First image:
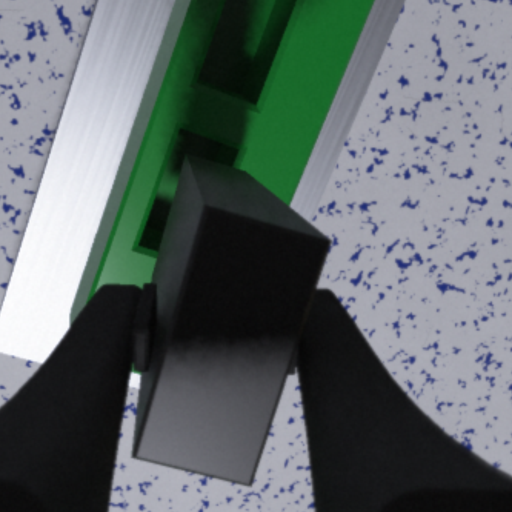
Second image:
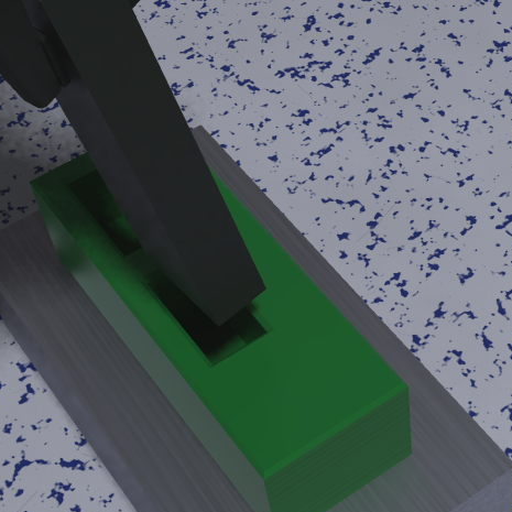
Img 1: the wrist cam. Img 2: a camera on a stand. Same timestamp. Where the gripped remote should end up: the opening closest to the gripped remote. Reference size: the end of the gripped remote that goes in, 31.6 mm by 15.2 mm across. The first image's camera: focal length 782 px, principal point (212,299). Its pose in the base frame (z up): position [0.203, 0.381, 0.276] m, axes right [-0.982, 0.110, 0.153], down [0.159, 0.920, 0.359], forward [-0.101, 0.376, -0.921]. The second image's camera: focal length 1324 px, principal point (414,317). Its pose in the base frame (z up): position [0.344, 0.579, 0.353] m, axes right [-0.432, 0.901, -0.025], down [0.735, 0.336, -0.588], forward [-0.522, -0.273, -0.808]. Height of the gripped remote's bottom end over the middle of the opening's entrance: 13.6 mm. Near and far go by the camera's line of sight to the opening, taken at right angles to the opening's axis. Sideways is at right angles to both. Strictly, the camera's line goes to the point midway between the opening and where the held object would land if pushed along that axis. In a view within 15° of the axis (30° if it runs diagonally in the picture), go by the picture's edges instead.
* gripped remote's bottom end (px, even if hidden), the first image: (197,224)
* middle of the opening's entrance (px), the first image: (188,199)
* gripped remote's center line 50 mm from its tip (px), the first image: (207,262)
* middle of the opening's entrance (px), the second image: (205,304)
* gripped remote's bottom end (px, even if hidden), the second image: (207,275)
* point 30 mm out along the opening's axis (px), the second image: (186,230)
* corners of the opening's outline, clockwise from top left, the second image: (146,280), (199,250), (266,328), (211,361)
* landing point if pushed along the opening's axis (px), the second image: (215,307)
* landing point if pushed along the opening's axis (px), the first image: (190,210)

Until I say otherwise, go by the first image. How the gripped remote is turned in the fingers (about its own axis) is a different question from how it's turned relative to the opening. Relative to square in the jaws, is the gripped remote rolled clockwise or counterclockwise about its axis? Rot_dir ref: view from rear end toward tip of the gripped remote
clockwise

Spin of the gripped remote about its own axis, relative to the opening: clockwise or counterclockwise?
counterclockwise

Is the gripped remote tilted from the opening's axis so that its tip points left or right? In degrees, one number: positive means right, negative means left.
2

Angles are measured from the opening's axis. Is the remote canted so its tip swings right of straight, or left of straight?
Right

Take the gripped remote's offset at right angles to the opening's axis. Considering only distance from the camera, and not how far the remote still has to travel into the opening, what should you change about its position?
Move it closer to the camera

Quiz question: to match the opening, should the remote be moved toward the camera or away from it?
Toward it

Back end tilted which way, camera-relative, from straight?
Toward the camera.

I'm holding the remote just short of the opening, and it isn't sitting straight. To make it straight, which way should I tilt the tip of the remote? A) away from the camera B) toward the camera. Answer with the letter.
B

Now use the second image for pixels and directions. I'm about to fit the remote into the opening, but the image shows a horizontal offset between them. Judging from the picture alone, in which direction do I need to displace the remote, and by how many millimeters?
Left, 2 mm.
